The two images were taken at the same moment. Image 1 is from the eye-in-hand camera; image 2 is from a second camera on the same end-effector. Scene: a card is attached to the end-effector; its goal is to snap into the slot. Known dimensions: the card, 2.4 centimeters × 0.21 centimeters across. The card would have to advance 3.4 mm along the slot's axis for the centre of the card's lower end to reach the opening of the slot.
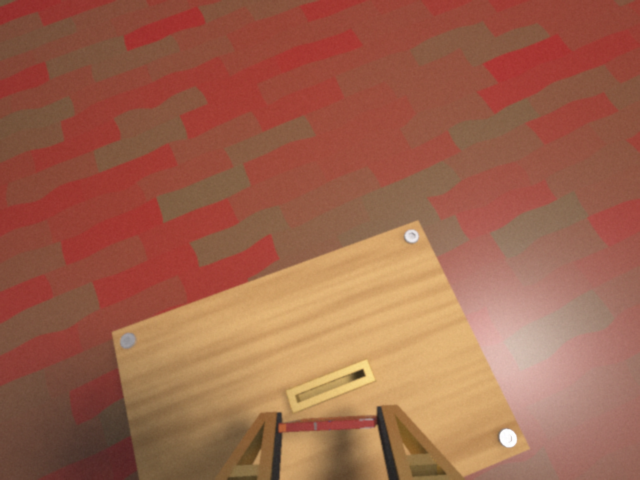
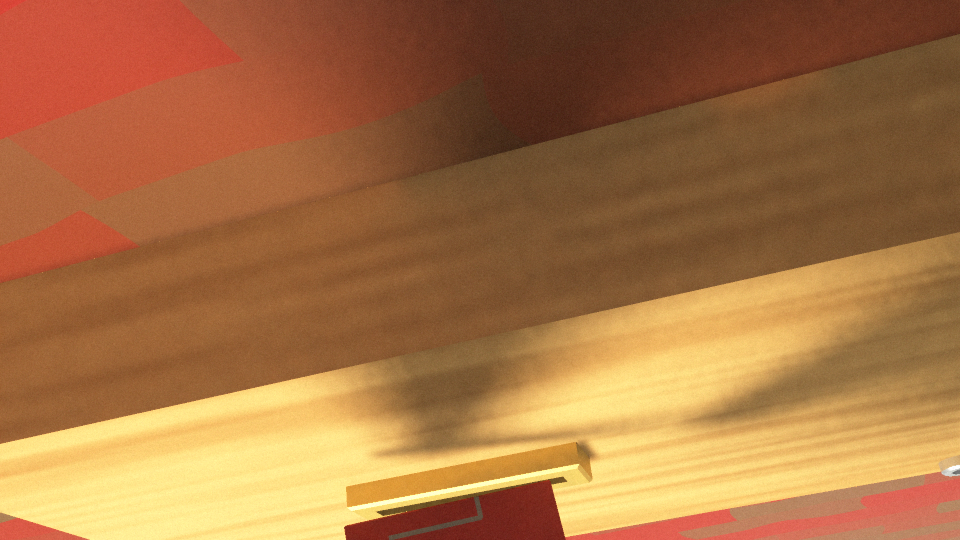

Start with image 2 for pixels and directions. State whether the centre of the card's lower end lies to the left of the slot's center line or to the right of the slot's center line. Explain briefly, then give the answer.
Leading end at [448, 504], slot at [470, 496]
Gap along the axis ≈ 3.4 mm
Pushed straight in, it lands at [445, 475]
Its miss has a component of 22.8 px to the left
Scale that way ≈ 8.29 px/mm
Offset = 22.8 / 8.29 = 2.8 mm
Answer: left

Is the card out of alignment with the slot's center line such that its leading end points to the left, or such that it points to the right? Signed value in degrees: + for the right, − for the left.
-7

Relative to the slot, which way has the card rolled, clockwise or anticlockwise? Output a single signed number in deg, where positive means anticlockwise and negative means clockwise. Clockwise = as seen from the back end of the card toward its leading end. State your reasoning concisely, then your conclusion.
Across its leading end, its midline runs from [344, 527] to [549, 481]
Matched to the slot, that would run from [352, 533] to [546, 474]
So it's rolled about 17° clockwise
Answer: -17

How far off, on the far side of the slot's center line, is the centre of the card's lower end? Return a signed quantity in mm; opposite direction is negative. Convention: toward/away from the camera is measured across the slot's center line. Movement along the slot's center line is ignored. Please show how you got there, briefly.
Leading end at [448, 504], slot at [470, 496]
Gap along the axis ≈ 3.4 mm
Pushed straight in, it lands at [445, 475]
Its miss has a component of 24.1 px nearer to the camera
Scale that way ≈ 2.27 px/mm
Offset = 24.1 / 2.27 = 10.6 mm
Answer: -10.6

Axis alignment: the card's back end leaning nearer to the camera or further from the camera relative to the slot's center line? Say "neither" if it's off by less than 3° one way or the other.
neither
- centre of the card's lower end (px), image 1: [341, 420]
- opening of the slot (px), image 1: [330, 385]
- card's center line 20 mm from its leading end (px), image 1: [332, 423]
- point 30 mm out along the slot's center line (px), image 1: [327, 383]
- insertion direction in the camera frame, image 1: [0.04, 0.34, 0.94]
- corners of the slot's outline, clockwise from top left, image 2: [375, 511], [563, 476], [567, 481], [383, 516]
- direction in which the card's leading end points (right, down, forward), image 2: [-0.22, -0.88, 0.43]
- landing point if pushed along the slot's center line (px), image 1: [341, 419]
